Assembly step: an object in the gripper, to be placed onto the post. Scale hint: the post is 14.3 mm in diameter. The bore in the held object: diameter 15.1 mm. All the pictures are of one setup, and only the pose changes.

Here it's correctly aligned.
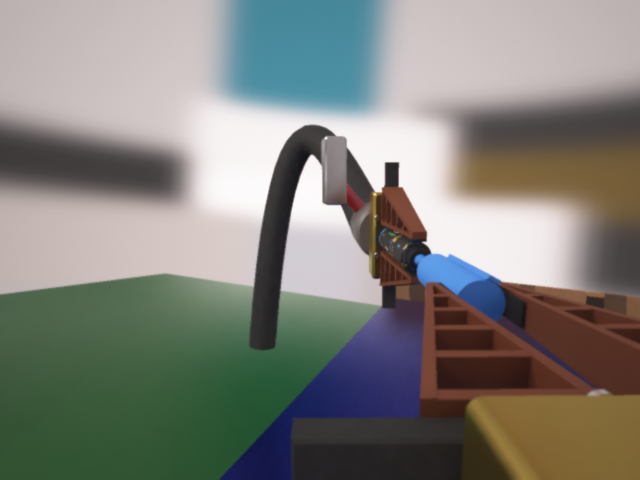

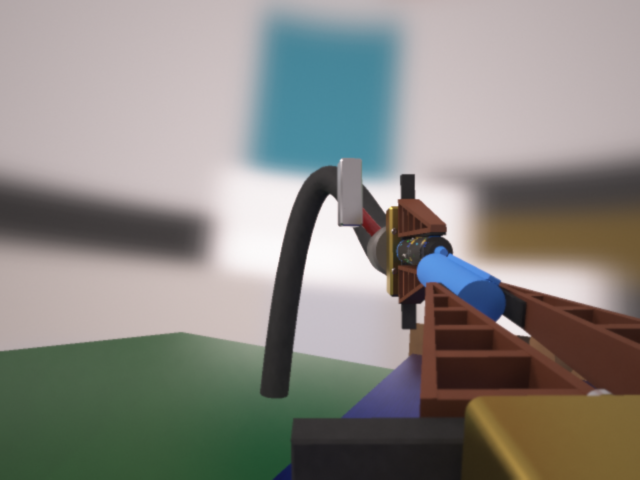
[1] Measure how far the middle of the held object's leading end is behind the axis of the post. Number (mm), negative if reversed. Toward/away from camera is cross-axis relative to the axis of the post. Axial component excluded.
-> -5
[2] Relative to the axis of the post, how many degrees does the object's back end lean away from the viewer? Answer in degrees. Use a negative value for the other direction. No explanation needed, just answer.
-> +4
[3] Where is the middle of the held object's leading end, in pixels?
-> (434, 270)
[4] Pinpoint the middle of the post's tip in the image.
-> (443, 252)
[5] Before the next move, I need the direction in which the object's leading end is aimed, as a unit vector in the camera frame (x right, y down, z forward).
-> [0.00, -0.15, 0.99]
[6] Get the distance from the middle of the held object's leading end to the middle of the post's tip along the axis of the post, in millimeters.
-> 6 mm

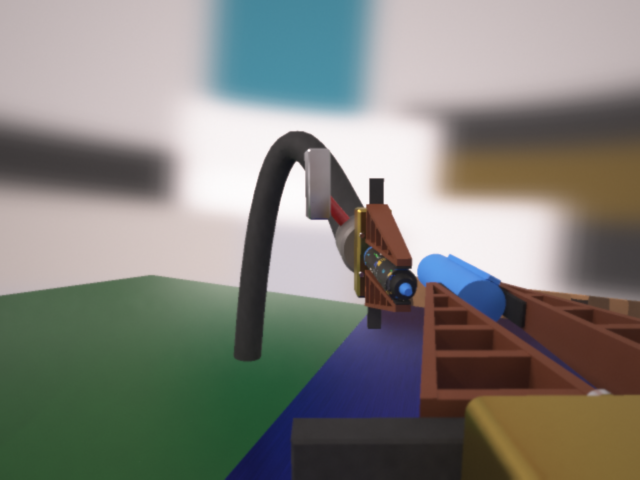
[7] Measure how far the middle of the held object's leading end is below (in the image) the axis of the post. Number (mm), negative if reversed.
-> -14
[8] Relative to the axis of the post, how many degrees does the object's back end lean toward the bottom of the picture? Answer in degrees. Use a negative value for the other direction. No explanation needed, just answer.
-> 0
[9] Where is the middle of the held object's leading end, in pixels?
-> (434, 270)
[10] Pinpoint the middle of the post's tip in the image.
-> (408, 292)
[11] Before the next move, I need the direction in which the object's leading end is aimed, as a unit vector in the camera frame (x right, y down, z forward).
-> [0.00, -0.15, 0.99]
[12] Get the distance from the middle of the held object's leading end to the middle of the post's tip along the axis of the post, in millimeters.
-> 8 mm

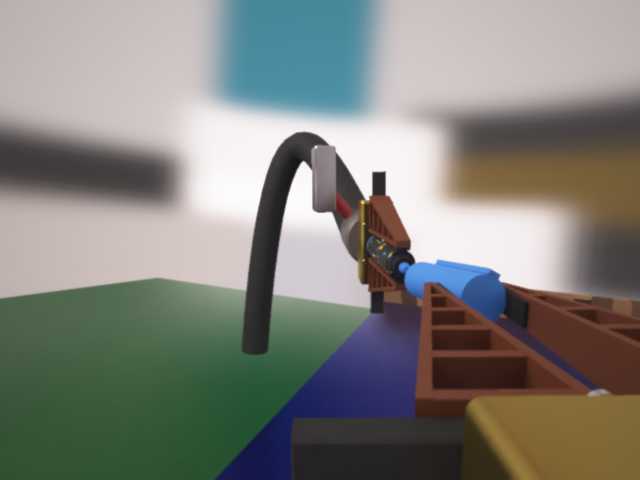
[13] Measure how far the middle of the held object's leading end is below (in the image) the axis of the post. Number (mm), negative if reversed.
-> -2
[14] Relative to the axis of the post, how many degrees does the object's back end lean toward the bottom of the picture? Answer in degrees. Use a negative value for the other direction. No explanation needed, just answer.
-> -6
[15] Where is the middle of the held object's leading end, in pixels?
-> (421, 279)
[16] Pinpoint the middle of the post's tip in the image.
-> (406, 270)
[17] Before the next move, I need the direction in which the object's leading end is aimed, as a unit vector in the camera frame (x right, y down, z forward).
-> [-0.16, -0.03, 0.99]
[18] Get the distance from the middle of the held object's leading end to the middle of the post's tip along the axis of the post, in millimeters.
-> 29 mm
